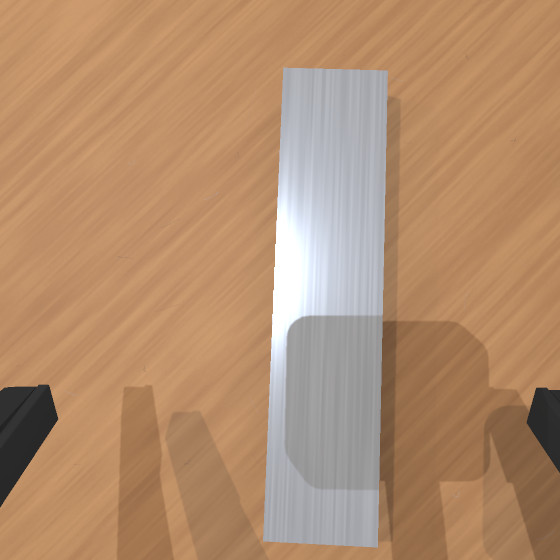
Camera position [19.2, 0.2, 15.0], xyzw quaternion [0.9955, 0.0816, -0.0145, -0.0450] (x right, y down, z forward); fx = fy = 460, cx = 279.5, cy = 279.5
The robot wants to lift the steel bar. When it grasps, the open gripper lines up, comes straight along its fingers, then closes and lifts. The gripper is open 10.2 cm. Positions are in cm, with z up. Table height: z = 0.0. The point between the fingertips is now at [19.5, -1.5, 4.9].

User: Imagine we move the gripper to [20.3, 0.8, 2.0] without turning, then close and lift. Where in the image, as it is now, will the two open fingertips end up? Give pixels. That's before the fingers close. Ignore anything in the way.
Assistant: [151, 307] and [514, 308]

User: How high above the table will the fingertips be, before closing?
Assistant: 2.0 cm

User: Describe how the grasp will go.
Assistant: The fingers miss it, and close on air.
